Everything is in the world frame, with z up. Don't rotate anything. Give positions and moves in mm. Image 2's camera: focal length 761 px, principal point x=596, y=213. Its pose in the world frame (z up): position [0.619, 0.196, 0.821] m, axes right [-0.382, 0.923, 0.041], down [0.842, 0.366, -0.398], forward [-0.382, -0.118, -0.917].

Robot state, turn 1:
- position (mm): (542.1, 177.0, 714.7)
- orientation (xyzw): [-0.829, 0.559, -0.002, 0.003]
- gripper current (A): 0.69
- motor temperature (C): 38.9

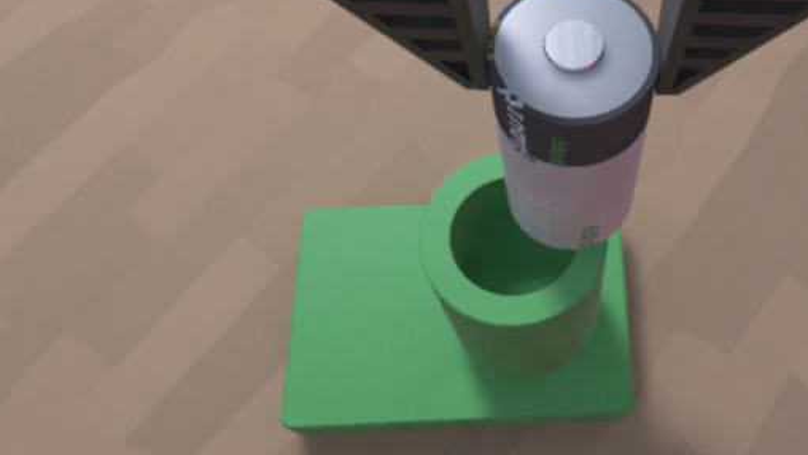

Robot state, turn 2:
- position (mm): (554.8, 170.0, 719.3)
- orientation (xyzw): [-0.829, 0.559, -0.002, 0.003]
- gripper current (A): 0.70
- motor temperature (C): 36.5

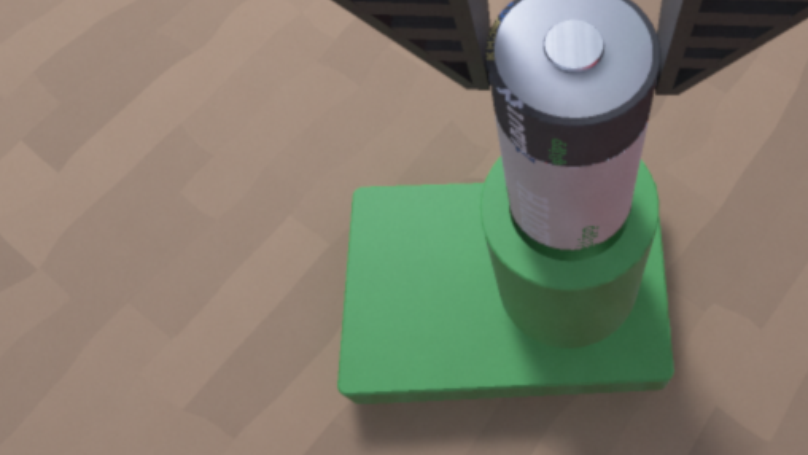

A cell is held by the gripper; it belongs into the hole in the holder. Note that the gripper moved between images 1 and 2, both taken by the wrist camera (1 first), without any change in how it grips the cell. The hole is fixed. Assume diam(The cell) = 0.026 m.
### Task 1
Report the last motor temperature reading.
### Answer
36.5 C
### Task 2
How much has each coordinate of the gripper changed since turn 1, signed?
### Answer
(12.7, -7.0, 4.6)
